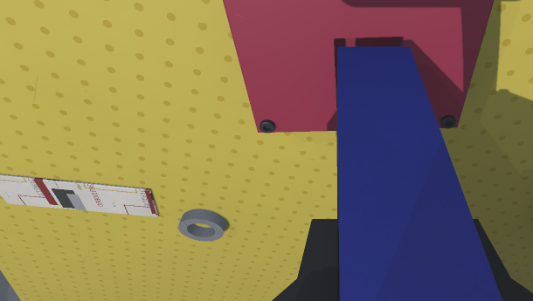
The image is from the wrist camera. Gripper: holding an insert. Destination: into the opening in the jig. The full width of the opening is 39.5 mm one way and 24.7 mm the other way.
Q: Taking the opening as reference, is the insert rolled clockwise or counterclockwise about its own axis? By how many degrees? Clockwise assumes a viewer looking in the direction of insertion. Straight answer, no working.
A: Clockwise, 2 degrees
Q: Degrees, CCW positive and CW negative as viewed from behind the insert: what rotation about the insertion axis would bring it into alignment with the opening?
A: 2°
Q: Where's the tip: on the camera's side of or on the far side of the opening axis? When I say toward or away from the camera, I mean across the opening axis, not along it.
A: Camera's side
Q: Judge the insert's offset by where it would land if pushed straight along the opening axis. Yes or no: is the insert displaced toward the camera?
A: Yes
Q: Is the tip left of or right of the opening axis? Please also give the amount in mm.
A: Right, 0.4 mm
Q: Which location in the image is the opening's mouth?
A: (367, 82)
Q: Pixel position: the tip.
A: (369, 92)
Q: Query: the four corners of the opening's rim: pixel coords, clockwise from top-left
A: (333, 38), (403, 36), (394, 118), (337, 119)
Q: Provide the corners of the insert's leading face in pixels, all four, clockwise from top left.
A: (337, 46), (409, 46), (395, 130), (336, 130)
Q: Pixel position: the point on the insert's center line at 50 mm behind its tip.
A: (387, 224)
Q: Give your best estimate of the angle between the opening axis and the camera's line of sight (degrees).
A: 37 degrees
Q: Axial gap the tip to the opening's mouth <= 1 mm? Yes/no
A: No
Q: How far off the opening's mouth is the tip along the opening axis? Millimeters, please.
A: 10.0 mm
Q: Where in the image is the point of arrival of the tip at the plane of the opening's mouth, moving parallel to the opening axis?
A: (367, 76)
